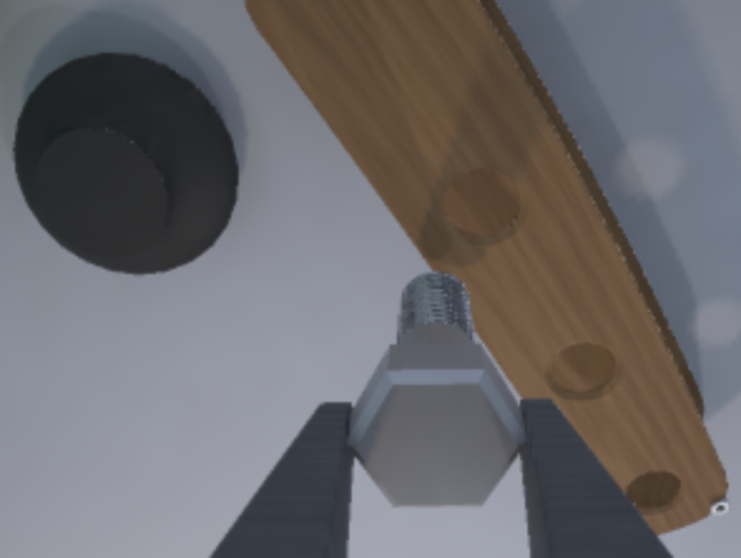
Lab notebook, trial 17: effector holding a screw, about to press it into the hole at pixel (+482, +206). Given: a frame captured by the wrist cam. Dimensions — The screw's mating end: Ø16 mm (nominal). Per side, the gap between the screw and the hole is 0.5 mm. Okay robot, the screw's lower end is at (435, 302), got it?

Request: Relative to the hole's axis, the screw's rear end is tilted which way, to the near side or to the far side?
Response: Near side
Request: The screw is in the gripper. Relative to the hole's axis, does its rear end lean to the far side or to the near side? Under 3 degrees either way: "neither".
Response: Near side
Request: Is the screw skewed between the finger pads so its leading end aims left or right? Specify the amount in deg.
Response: 0 degrees
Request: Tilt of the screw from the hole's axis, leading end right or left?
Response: Left
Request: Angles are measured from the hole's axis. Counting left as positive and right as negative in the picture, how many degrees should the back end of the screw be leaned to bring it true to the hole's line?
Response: 2°
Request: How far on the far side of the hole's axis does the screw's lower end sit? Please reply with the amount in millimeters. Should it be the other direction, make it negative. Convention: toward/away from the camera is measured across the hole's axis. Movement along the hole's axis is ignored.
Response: 20.5
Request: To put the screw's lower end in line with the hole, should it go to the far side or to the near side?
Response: Near side
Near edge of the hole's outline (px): (483, 171)
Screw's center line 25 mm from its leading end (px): (435, 348)
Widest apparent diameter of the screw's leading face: 64 px
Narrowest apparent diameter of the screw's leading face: 60 px
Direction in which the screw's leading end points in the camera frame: [0.01, -0.47, 0.88]
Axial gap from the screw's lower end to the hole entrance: 8.1 mm
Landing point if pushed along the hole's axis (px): (436, 283)
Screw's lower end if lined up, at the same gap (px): (482, 224)
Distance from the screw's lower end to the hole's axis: 22.7 mm
